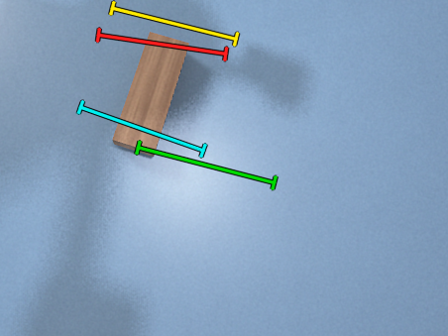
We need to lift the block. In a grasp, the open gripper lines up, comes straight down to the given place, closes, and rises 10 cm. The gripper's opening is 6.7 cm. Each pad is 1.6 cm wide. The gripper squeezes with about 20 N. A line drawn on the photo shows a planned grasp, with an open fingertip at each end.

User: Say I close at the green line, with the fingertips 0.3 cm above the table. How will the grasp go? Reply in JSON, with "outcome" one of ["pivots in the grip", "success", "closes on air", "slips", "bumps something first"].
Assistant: {"outcome": "bumps something first"}
